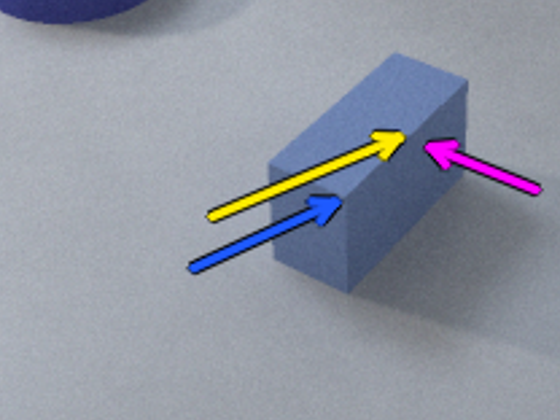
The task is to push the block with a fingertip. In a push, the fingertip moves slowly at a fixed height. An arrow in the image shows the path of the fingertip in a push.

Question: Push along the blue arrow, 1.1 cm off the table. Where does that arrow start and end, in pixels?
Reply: From (193, 268) to (335, 202)

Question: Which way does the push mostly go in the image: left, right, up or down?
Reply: right

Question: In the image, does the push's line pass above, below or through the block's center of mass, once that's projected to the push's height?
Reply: Through it

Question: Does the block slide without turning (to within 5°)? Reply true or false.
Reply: true
